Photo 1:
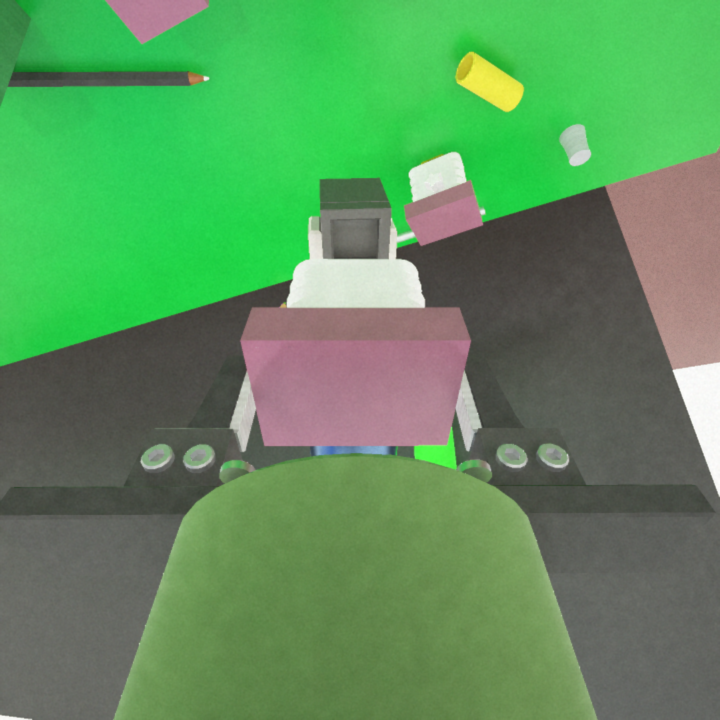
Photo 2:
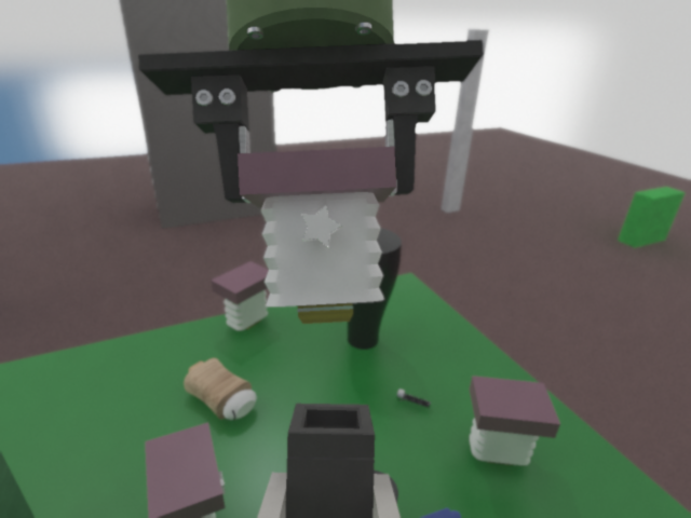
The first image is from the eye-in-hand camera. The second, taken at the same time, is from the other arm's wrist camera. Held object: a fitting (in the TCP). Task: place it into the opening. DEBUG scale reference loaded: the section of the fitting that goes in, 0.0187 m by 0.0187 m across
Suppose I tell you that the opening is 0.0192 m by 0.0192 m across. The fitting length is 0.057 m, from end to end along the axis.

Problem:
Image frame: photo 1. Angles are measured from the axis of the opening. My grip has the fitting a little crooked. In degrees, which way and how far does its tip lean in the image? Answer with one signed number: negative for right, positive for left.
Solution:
-4°

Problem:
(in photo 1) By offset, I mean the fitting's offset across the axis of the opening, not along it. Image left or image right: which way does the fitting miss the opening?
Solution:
Image left

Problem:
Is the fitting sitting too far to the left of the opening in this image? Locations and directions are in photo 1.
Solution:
Yes

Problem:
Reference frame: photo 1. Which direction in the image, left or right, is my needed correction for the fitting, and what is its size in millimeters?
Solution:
Right, 3 mm

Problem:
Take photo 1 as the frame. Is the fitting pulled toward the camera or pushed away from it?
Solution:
pulled

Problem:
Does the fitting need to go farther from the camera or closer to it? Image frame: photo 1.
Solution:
Farther from the camera, by 1 mm.
